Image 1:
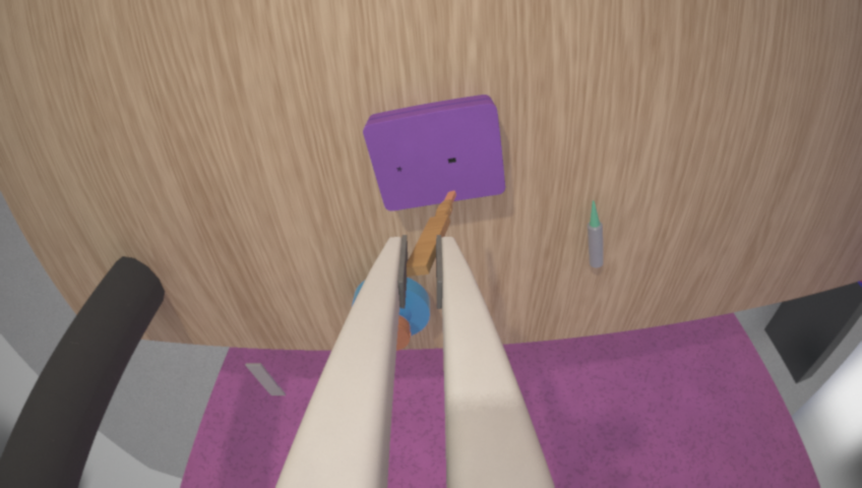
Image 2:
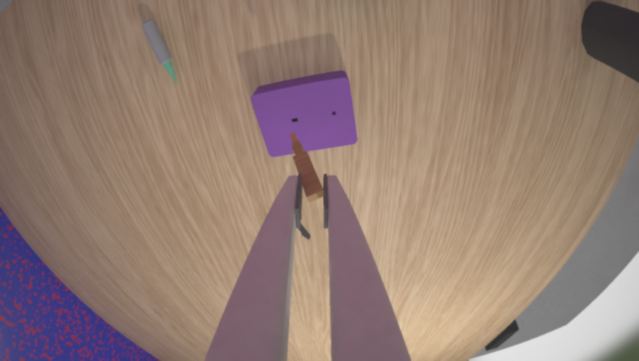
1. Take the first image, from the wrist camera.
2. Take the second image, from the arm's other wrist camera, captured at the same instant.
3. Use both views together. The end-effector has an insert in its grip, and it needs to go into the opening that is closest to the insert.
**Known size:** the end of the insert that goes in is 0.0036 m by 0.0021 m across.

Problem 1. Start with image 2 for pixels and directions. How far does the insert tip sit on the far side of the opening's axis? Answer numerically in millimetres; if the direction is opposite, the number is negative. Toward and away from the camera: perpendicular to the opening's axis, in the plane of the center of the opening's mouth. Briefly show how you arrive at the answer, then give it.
Image 2: leading end at (292, 133), opening at (294, 120)
Image 1: leading end at (453, 191), opening at (452, 160)
Let g be the gap along the axis, d the offset away from image 2's camera, and s the offset to the right in image 2
s ≈ 0.0 mm
In image 2 it looks 8.8 mm out along the axis: 0.43 g + 0.9 d = 8.8
In image 1 it looks 15.0 mm out along the axis: 0.42 g - 0.86 d - 0.3 s = 15.0
Solving: g = 28.2 mm, d = -3.7 mm
=> -3.7
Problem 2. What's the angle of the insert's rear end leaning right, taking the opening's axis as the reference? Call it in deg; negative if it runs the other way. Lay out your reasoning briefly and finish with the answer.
Leading end at (292, 133)
50 mm back along its center line: (310, 181)
If it were straight, that would be at (284, 181)
The difference has a component of 26.3 px right
At about 2.03 px/mm, that's 26.3 / 2.03 = 13.0 mm
Its rear end leans asin(13.0 / 50) = 15° that way, so its leading end points left
=> +15
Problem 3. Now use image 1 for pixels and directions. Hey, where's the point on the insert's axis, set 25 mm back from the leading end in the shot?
(440, 218)
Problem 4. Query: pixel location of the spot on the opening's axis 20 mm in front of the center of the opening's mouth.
(454, 177)
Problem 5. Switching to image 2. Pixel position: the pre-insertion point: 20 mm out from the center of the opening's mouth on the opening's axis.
(292, 132)
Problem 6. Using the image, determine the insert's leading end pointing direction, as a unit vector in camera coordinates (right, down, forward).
[-0.26, -0.61, 0.75]
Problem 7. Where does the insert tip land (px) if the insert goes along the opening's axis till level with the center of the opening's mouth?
(295, 115)
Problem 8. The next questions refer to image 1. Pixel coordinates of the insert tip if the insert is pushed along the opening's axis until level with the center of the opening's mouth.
(450, 166)
